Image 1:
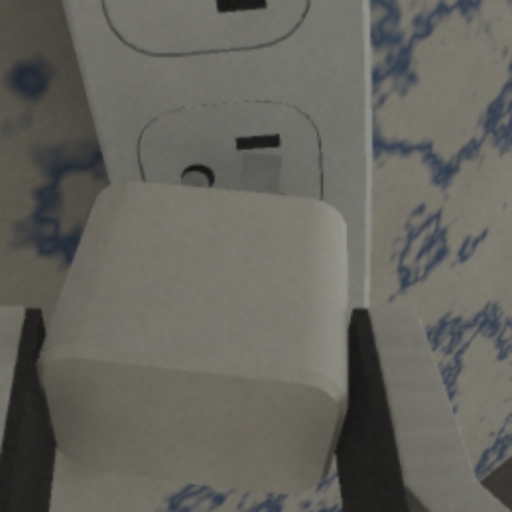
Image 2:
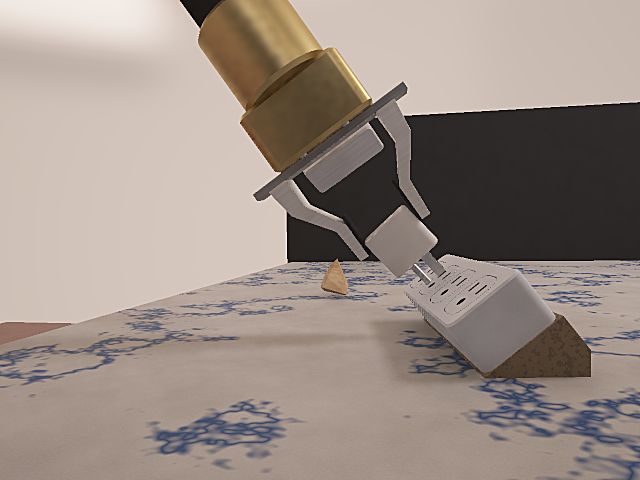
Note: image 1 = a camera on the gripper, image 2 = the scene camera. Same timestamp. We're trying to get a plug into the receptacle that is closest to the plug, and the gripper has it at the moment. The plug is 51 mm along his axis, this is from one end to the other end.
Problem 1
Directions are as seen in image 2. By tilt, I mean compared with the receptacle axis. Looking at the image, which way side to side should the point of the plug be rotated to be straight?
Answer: Left
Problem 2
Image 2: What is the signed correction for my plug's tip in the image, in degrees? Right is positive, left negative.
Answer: -5°
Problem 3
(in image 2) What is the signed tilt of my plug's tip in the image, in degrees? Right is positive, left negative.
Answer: 5°
